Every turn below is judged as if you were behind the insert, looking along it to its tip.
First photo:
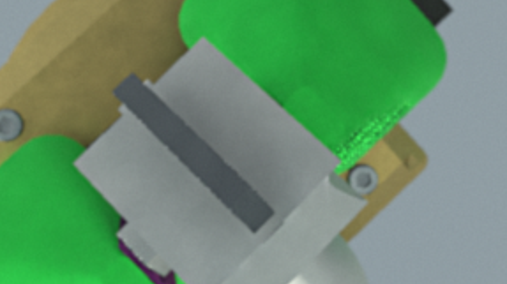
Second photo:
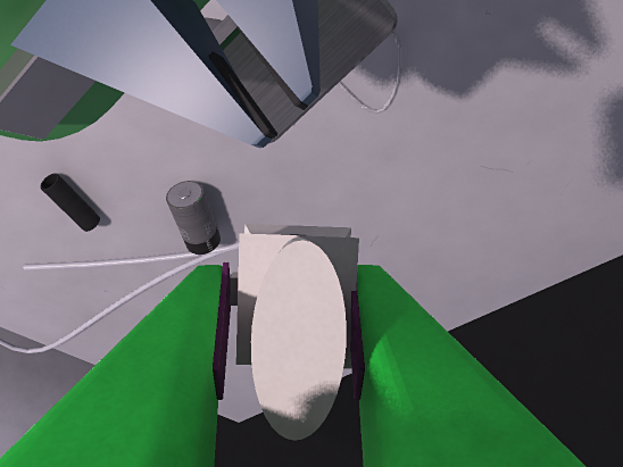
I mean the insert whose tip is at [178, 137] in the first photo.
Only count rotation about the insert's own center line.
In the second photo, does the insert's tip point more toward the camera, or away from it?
away
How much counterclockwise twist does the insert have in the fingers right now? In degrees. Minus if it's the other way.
-2
